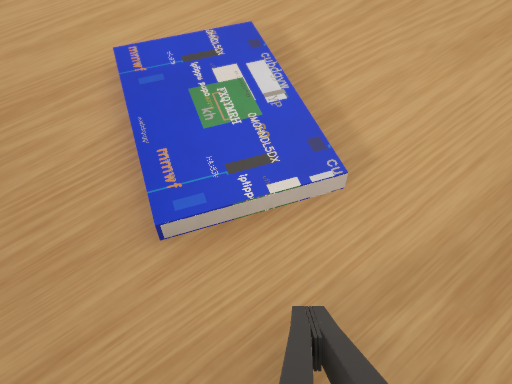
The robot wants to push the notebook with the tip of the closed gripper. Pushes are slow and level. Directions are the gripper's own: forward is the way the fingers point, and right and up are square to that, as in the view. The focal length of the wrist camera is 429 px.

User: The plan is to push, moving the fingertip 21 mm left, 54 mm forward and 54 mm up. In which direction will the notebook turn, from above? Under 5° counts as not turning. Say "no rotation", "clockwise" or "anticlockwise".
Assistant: no rotation

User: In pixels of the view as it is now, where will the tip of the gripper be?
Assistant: (251, 165)

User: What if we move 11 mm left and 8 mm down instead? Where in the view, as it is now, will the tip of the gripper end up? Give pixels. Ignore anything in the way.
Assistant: (276, 342)

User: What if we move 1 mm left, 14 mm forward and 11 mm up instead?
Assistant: (302, 278)
